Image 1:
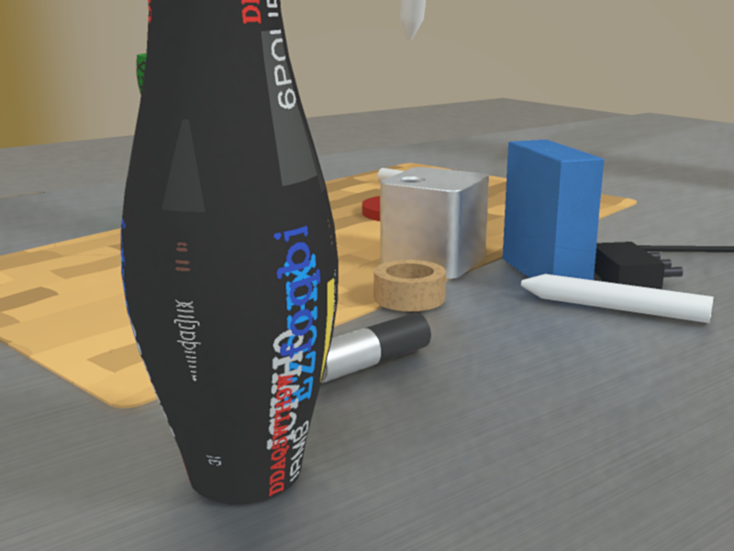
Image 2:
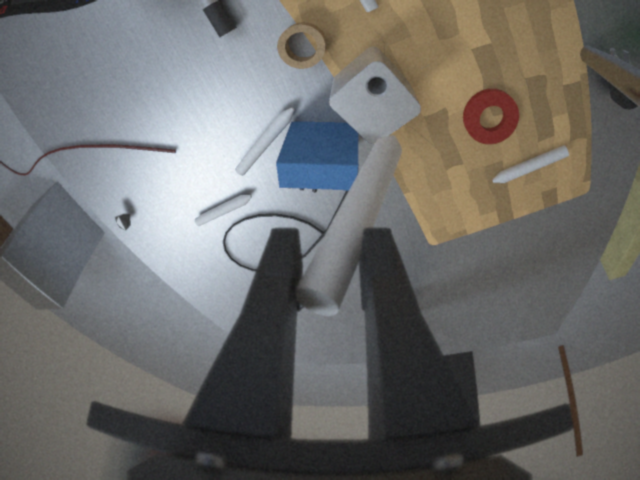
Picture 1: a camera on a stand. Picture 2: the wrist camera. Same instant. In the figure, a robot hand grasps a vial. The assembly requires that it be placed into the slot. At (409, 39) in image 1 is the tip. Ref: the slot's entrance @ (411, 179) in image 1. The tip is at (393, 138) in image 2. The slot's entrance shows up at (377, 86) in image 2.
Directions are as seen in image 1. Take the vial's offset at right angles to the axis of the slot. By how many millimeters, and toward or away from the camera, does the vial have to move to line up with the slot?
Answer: 1.9 mm toward the camera.
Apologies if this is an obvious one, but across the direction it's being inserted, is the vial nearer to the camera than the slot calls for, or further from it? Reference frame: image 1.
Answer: further
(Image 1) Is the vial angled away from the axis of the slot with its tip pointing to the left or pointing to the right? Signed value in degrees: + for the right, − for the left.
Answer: -5.6
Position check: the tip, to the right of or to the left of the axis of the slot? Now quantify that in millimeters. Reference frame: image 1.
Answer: 1.7 mm left
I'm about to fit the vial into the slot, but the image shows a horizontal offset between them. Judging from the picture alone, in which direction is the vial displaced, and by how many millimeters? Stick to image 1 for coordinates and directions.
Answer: Left, 1.7 mm.
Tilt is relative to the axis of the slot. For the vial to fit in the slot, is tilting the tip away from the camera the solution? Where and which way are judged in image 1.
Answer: No
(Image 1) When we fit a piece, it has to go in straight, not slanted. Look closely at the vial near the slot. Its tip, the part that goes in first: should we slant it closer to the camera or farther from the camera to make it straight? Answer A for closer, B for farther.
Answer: A
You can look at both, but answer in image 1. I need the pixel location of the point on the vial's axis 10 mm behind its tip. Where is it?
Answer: (411, 18)
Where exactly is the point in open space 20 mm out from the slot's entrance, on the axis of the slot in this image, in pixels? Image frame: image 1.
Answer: (411, 139)
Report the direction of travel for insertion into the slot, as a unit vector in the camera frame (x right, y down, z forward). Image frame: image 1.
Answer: [0.00, 0.94, 0.33]
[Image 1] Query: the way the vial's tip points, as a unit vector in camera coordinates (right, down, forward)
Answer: [-0.08, 0.81, 0.59]
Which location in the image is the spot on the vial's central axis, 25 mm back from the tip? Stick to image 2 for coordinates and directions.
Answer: (378, 169)
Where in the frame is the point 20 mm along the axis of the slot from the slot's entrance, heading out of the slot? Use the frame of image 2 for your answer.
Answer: (379, 98)
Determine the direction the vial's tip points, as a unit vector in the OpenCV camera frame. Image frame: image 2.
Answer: [0.38, -0.70, 0.60]
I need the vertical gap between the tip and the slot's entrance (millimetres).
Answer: 67.5
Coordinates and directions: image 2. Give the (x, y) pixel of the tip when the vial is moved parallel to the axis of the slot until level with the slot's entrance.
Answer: (381, 85)
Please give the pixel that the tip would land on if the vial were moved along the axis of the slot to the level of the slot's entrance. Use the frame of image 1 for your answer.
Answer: (407, 178)
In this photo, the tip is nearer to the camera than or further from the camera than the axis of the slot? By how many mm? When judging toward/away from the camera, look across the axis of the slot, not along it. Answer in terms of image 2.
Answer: 0.4 mm nearer
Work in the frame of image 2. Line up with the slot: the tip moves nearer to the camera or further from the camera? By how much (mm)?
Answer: 0.4 mm further
